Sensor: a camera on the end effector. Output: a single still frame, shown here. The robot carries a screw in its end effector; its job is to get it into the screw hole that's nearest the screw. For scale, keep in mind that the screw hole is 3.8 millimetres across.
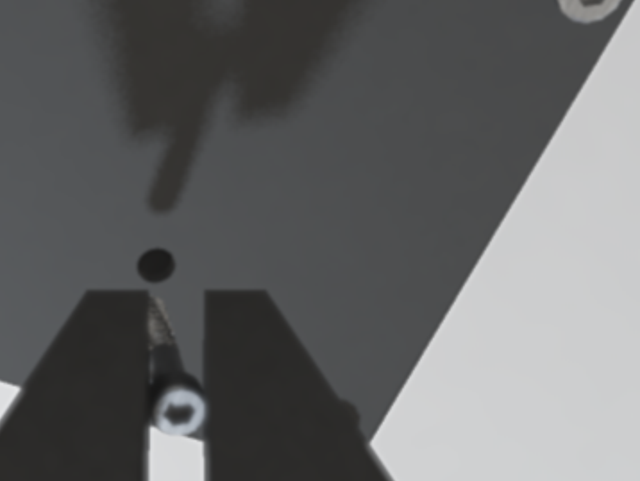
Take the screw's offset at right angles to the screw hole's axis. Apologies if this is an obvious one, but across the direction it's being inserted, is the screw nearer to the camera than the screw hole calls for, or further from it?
nearer
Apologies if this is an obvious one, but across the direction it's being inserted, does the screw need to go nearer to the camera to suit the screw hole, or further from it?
further
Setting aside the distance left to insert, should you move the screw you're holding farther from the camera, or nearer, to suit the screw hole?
Farther
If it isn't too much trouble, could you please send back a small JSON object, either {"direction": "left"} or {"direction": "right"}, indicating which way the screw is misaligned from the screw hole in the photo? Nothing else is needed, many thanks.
{"direction": "left"}
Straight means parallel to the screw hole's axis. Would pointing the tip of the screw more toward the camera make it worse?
No
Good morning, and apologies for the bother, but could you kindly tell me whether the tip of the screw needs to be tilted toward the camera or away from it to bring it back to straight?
Toward
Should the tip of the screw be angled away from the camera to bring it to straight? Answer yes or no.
no
